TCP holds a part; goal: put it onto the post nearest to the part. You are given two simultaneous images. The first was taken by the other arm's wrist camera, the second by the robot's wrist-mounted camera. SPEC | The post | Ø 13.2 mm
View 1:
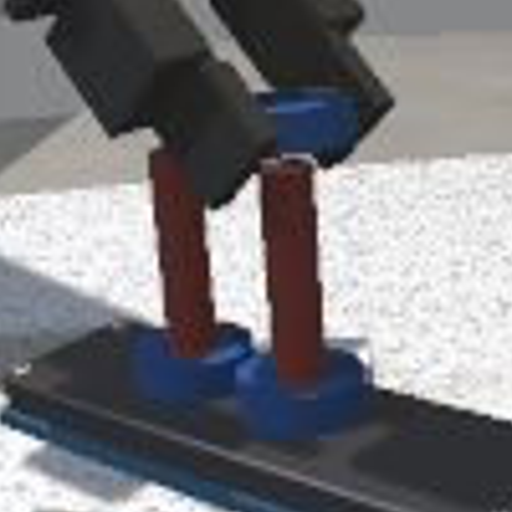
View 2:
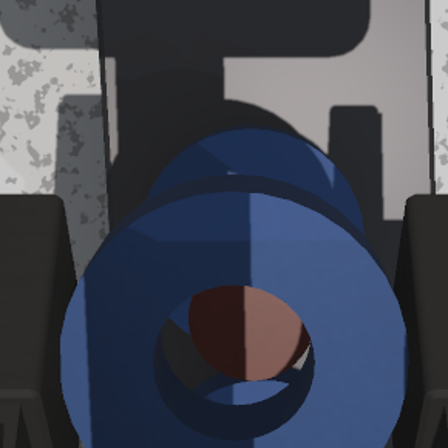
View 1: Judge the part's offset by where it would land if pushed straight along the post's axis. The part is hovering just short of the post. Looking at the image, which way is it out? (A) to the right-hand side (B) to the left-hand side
A
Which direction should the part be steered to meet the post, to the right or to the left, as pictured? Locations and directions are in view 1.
It should be steered to the left.
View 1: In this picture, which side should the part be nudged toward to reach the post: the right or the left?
It should be nudged toward the left.
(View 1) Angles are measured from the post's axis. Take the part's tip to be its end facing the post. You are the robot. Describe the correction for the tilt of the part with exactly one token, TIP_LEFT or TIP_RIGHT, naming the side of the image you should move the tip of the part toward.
TIP_LEFT
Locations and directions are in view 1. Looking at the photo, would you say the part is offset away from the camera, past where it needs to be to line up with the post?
Yes
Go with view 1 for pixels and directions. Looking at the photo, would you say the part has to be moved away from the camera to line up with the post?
No
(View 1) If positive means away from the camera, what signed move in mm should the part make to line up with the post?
-1 mm
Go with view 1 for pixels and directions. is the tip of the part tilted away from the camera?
no
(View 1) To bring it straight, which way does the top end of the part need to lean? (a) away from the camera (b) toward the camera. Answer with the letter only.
b
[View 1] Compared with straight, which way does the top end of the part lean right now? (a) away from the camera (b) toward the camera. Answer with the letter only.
a
